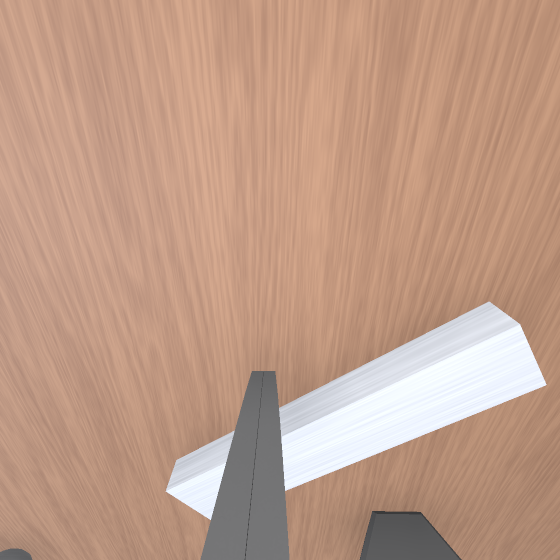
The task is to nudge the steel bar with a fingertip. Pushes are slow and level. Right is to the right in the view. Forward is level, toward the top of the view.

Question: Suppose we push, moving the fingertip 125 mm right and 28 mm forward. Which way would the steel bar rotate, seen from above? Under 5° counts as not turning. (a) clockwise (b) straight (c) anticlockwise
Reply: a
